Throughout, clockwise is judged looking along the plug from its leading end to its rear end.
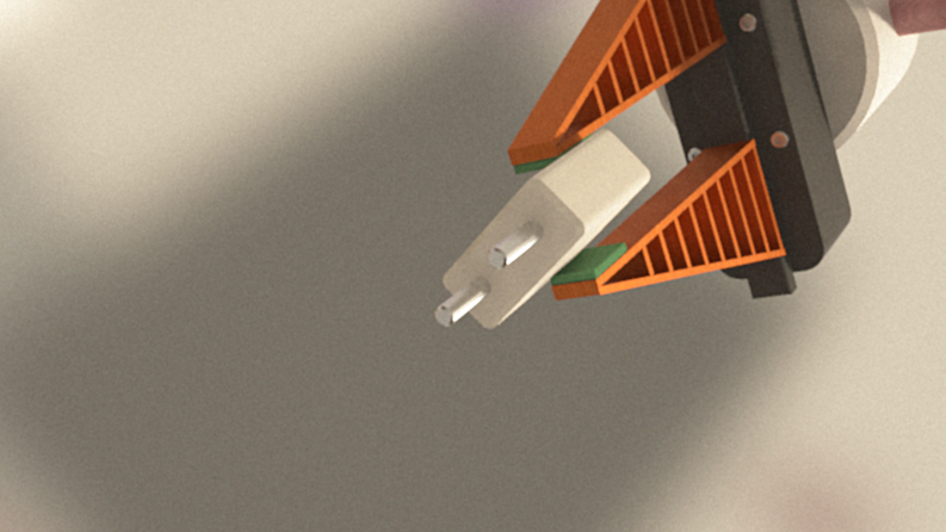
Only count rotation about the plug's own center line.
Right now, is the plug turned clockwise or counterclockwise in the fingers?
Counterclockwise
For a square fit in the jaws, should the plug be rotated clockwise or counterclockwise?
Clockwise
